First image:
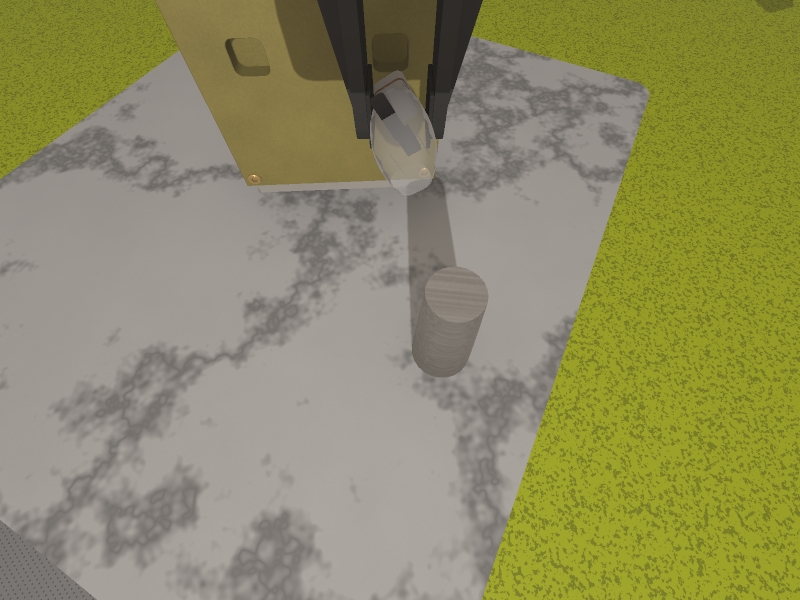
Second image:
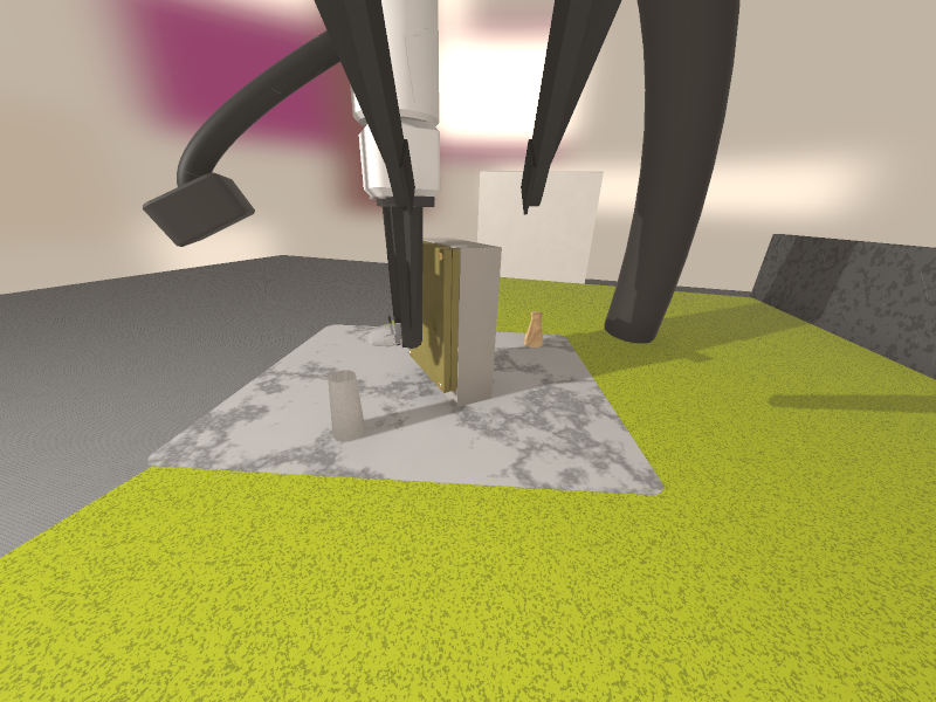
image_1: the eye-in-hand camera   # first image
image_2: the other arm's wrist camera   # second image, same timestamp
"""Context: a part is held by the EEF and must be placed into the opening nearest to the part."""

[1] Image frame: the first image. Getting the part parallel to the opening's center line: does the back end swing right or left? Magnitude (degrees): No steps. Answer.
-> Left, 4.4°

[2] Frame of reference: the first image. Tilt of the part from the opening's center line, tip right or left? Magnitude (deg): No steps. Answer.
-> Left, 4.4°

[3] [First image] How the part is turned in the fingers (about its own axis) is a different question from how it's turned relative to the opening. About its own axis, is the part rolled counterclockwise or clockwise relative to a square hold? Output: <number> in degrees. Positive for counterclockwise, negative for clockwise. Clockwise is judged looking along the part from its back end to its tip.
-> 28.7

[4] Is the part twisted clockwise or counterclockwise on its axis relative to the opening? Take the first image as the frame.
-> Counterclockwise

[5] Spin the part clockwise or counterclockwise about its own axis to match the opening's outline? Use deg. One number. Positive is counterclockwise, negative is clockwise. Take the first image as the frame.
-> -28.6

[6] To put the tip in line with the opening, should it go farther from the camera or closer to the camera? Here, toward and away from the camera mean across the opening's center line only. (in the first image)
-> Closer

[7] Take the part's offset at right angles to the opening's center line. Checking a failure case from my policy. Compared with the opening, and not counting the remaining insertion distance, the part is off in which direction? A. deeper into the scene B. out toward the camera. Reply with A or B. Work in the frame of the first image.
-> A
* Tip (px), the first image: [393, 90]
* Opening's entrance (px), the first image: [390, 54]
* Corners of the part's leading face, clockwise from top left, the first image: [371, 85], [399, 68], [413, 94], [387, 110]
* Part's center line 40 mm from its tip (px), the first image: [409, 173]
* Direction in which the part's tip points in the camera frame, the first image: [-0.13, -0.87, 0.47]
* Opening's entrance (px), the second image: [434, 323]
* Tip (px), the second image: [419, 330]
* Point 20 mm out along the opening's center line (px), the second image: [412, 326]
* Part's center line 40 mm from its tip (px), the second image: [373, 337]
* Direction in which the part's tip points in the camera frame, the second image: [0.84, -0.17, 0.51]
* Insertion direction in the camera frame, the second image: [0.88, -0.16, 0.45]
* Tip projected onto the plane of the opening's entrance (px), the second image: [434, 328]
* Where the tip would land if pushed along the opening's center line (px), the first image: [391, 66]
